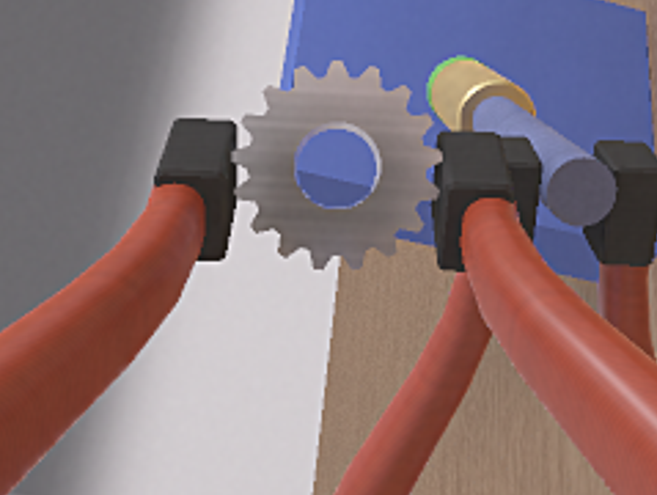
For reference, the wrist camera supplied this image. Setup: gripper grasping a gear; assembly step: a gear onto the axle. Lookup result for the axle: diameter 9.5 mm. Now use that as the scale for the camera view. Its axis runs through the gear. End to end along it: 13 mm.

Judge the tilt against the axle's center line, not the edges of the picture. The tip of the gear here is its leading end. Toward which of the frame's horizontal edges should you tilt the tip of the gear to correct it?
Toward the top edge
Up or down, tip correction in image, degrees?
Up 11.9°
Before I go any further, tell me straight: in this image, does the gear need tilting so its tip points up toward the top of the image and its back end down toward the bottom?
Yes
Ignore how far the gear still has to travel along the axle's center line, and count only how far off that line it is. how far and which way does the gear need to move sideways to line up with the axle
32.7 mm right
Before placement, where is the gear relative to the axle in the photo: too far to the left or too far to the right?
It's too far to the left.
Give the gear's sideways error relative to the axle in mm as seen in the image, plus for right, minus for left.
-32.7 mm
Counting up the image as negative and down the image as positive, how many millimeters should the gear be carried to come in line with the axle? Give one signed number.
+4.2 mm
